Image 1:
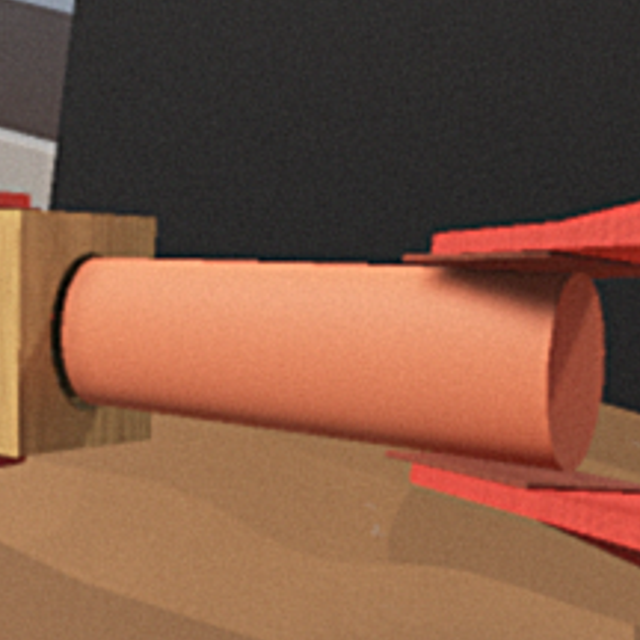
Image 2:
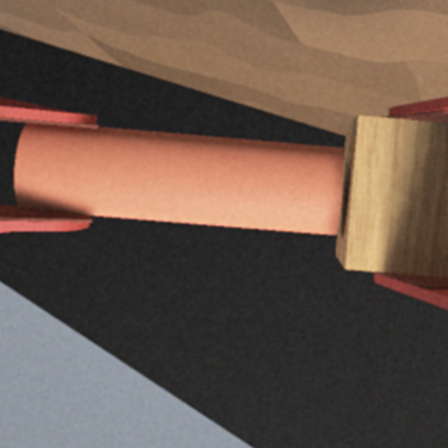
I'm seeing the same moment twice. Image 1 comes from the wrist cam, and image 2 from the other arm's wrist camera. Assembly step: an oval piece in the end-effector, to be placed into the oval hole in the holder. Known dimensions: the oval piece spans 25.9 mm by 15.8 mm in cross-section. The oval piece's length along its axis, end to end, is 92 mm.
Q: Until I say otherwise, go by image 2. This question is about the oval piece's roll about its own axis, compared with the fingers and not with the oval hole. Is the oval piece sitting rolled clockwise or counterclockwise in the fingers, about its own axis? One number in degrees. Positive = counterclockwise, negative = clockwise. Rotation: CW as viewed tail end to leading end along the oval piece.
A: 5

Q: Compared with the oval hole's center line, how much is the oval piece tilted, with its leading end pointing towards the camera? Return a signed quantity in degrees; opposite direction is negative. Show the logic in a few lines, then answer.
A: If it were straight, the oval piece would be seen about 85° from end-on
It's seen about 85° from end-on
Its tail end leans 85 - 85 = 0°
So: 0

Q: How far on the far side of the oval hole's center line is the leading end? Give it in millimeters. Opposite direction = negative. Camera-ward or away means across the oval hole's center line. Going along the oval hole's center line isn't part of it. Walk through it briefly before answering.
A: Image 2: leading end at (339, 191), oval hole at (346, 191)
Image 1: leading end at (97, 332), oval hole at (89, 332)
Let g be the gap along the axis, d the offset away from image 2's camera, and s the offset downward in image 2
s ≈ 0.1 mm
In image 2 it looks 1.9 mm out along the axis: 0.99 g + 0.1 d = 1.9
In image 1 it looks 1.3 mm out along the axis: 0.67 g + 0.74 d - 0.07 s = 1.3
Solving: g = 1.9 mm, d = 0.0 mm
So: 0.0

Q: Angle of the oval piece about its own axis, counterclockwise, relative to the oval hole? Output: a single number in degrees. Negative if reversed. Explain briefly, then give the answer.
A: Across its leading end, its midline runs from (336, 234) to (343, 148)
Matched to the oval hole, that would run from (336, 234) to (343, 148)
So it's rolled about 0°
So: 0

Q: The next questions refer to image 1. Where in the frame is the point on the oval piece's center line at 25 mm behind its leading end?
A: (199, 340)

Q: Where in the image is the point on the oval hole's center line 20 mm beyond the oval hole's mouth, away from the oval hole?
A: (169, 339)

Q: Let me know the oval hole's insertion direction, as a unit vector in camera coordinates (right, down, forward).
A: [-0.76, -0.07, 0.65]

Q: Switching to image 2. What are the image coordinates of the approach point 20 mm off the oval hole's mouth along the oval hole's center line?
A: (278, 185)

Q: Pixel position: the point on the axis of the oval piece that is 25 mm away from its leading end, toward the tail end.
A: (255, 184)

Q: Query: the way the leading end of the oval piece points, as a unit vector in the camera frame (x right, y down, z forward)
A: [1.00, 0.08, 0.03]

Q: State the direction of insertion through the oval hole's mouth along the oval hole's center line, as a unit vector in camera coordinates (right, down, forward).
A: [1.00, 0.09, 0.03]

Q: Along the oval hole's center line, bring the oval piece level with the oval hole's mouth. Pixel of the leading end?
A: (345, 191)

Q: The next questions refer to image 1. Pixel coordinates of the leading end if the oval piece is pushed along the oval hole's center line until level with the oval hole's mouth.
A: (89, 331)
